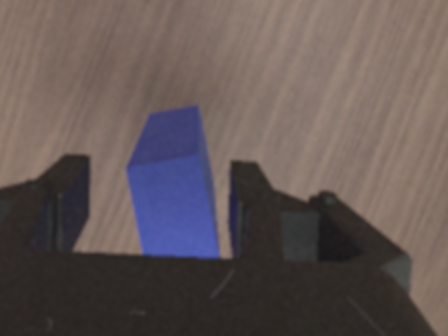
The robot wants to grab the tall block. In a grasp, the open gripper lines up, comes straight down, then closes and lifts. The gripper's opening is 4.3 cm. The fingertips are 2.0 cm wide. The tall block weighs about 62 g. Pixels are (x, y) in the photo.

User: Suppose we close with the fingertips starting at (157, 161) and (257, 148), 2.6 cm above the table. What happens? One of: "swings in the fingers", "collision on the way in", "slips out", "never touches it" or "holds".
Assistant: collision on the way in
